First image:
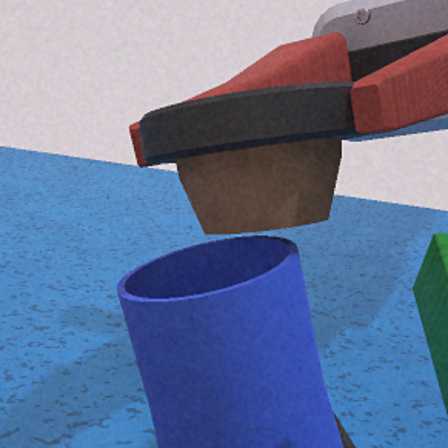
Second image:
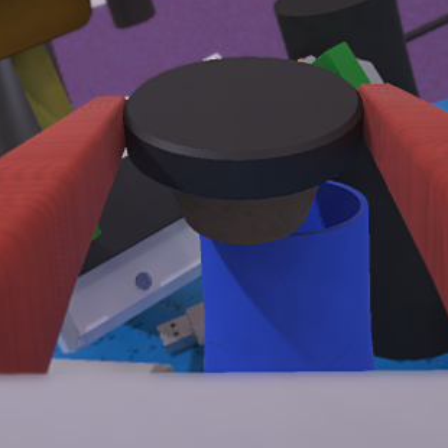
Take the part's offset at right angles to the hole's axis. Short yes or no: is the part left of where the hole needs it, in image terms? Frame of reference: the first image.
No
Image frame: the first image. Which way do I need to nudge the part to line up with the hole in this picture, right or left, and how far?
Left, 13 mm
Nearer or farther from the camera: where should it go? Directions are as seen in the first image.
nearer
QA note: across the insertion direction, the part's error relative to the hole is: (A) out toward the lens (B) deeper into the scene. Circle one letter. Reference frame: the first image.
B
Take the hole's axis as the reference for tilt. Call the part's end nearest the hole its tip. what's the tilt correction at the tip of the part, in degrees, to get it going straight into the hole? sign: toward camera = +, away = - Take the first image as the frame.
-9.6°
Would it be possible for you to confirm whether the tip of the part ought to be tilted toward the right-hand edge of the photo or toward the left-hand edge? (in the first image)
It ought to be tilted toward the right-hand edge.
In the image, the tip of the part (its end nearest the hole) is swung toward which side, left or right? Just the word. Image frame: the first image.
left
